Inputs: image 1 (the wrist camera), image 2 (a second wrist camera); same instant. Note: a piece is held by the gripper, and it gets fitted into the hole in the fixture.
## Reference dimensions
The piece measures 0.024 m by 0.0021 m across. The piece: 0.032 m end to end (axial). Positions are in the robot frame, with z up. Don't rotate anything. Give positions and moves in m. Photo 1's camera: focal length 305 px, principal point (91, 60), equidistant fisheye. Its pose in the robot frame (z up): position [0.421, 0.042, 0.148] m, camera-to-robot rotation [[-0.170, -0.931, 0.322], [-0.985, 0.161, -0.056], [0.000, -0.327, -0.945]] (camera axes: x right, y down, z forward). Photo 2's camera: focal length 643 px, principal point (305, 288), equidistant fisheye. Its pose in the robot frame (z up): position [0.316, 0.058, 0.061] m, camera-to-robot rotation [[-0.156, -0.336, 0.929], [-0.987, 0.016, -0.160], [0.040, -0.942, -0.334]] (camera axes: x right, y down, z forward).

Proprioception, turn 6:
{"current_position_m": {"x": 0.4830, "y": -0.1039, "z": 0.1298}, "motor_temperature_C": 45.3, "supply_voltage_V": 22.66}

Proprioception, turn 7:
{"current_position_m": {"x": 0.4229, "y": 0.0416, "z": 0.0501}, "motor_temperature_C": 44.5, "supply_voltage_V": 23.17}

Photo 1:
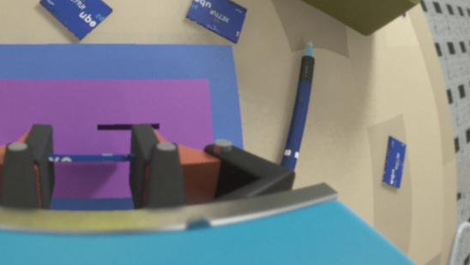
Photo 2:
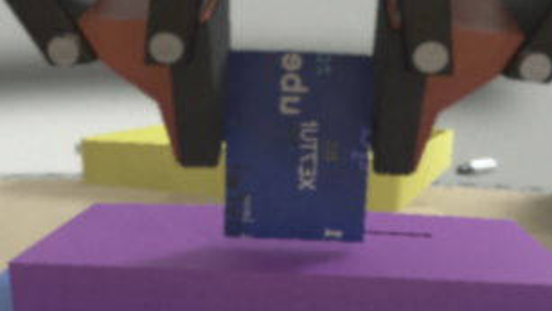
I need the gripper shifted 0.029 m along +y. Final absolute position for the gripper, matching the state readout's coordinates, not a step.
{"x": 0.4229, "y": 0.0706, "z": 0.0501}
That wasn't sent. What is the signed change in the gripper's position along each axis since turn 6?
{"x": -0.0601, "y": 0.1455, "z": -0.0797}
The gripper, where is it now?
{"x": 0.4229, "y": 0.0416, "z": 0.0501}
